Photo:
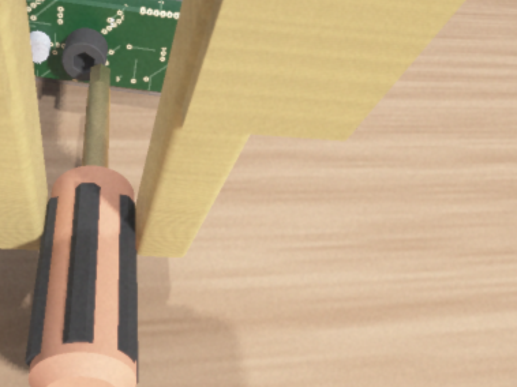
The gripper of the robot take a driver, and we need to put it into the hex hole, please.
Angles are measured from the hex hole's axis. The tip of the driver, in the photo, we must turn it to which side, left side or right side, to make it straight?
right
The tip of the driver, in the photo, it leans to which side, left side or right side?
left
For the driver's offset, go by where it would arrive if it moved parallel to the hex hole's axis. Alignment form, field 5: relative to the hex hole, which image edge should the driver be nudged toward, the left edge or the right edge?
Left edge
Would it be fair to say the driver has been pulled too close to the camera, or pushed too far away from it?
pushed
